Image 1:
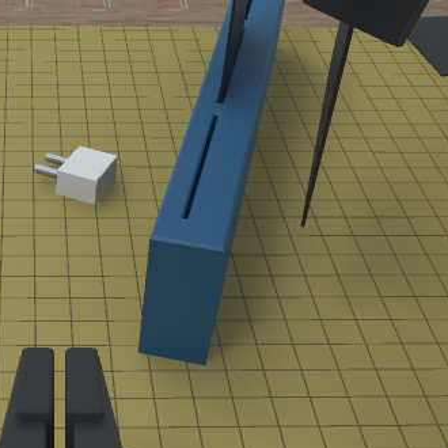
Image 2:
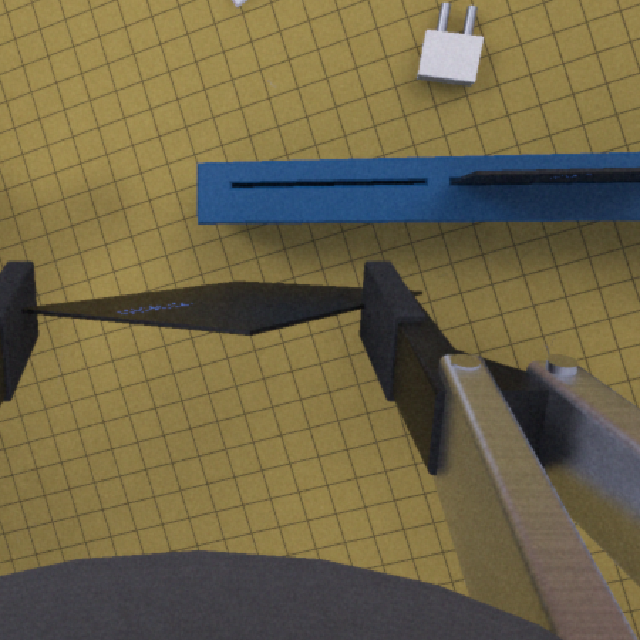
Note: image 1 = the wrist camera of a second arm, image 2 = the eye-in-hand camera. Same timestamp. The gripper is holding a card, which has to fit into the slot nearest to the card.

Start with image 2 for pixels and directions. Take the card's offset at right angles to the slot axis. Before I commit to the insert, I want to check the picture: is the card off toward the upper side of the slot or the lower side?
It's off toward the lower side in the picture.

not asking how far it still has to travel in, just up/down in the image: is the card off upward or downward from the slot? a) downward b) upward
a

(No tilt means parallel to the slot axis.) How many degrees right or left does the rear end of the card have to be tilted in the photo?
22° right.
